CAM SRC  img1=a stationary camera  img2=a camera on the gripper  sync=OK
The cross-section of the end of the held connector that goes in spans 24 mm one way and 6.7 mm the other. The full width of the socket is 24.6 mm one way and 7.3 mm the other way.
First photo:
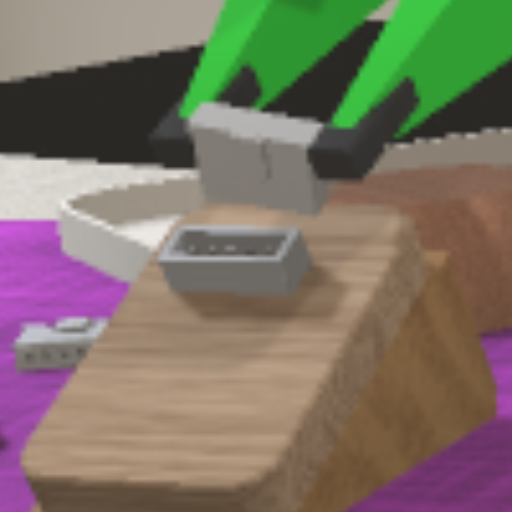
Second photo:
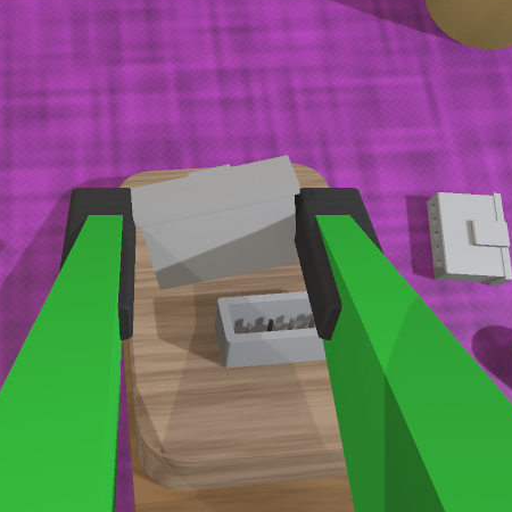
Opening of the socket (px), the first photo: x=228, y=243
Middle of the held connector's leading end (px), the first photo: x=266, y=196
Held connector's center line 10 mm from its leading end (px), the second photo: x=218, y=223
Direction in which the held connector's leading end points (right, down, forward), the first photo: [0.03, 0.78, 0.63]
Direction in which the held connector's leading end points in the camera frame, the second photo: [0.20, 0.68, 0.70]
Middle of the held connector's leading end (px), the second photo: x=225, y=263

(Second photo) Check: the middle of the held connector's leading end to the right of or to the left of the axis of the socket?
Left

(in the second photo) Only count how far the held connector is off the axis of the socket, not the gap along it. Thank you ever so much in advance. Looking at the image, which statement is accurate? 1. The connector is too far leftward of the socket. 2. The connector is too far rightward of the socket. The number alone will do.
1

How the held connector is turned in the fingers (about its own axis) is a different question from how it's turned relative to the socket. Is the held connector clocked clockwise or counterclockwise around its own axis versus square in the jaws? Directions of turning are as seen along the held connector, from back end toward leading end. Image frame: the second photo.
Counterclockwise
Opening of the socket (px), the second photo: x=294, y=314
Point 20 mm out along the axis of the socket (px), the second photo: x=314, y=239

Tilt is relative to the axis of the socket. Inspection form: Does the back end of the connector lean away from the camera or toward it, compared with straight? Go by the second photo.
The back end leans 4° toward the camera.

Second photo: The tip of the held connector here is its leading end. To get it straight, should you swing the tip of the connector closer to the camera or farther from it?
closer

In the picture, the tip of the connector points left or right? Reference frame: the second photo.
right

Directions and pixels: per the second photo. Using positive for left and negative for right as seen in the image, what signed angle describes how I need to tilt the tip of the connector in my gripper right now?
11°
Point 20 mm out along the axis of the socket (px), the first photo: x=195, y=164
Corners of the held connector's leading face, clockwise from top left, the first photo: x=217, y=175, x=330, y=197, x=316, y=218, x=203, y=196
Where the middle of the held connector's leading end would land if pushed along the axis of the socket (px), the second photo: x=219, y=312
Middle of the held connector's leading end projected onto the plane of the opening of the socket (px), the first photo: x=287, y=250
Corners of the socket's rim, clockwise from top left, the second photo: x=227, y=304, x=349, y=295, x=362, y=324, x=234, y=334
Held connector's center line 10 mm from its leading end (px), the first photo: x=260, y=157
